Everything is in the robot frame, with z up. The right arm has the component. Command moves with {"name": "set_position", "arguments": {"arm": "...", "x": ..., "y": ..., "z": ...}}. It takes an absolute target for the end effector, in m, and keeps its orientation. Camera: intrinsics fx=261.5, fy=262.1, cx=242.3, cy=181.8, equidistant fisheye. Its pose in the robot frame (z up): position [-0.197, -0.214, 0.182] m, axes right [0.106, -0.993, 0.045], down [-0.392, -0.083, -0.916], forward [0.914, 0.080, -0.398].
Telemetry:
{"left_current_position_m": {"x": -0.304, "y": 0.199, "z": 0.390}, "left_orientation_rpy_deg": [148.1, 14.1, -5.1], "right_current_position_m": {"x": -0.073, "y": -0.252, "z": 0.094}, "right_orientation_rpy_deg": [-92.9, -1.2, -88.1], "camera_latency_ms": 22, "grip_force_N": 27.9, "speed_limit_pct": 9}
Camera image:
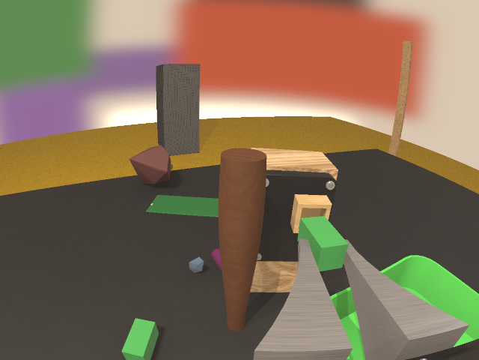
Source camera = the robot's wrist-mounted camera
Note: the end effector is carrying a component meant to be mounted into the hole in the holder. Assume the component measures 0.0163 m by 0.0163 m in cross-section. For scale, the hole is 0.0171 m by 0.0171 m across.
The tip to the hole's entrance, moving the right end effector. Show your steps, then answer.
Now at {"x": -0.073, "y": -0.252, "z": 0.094}
Move by {"x": 0.010, "y": -0.002, "z": 0.001}
x: -0.073 + 0.010 = -0.063
y: -0.252 - 0.002 = -0.254
z: 0.094 + 0.001 = 0.095
Final answer: {"name": "set_position", "arguments": {"arm": "right", "x": -0.063, "y": -0.254, "z": 0.095}}
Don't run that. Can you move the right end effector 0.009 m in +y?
{"name": "set_position", "arguments": {"arm": "right", "x": -0.073, "y": -0.243, "z": 0.094}}
